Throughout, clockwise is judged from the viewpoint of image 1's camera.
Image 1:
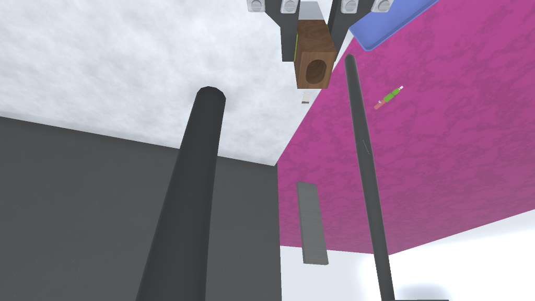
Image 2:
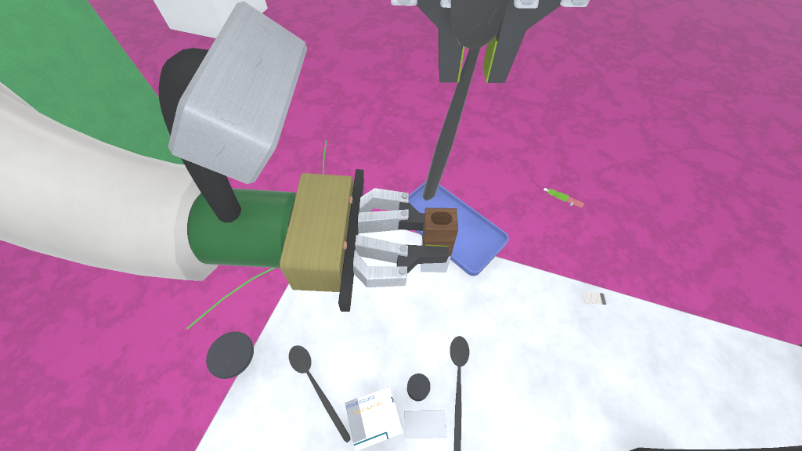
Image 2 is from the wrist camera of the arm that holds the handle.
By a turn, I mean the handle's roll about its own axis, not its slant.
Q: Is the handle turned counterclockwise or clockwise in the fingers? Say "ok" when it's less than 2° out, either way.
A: Counterclockwise

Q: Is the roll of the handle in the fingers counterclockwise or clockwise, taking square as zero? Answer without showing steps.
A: Counterclockwise
